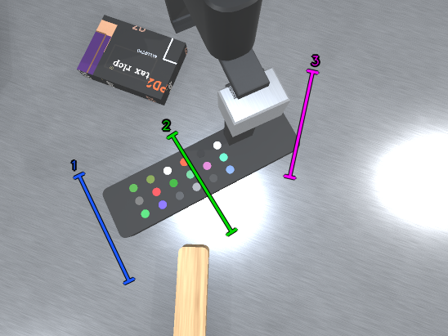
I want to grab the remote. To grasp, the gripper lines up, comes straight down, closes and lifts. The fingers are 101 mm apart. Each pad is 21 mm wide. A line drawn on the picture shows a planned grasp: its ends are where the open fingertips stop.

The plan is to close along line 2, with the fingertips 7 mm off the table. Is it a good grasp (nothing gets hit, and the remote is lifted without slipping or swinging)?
Yes.
